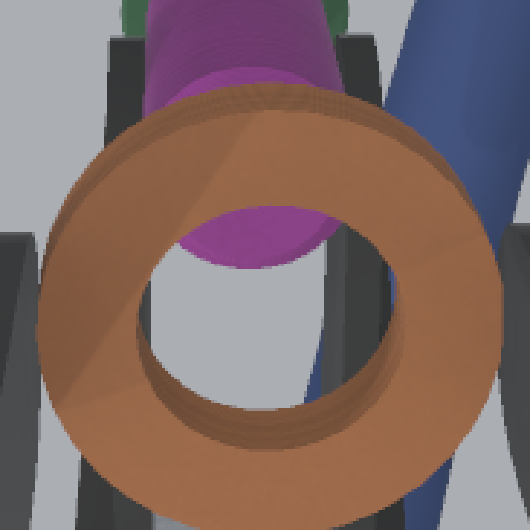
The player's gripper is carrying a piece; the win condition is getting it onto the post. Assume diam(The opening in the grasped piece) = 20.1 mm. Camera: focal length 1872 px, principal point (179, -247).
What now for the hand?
It's lined up and straight, so push it straight on.
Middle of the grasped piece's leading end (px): (266, 292)
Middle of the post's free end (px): (251, 178)
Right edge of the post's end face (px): (338, 169)
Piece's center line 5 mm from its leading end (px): (271, 326)
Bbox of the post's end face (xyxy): [164, 96, 338, 258]
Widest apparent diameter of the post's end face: 175 px
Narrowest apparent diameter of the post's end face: 162 px
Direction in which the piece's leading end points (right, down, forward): [-0.03, -0.22, 0.98]
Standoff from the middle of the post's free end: 20.8 mm
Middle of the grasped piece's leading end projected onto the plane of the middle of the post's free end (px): (253, 178)
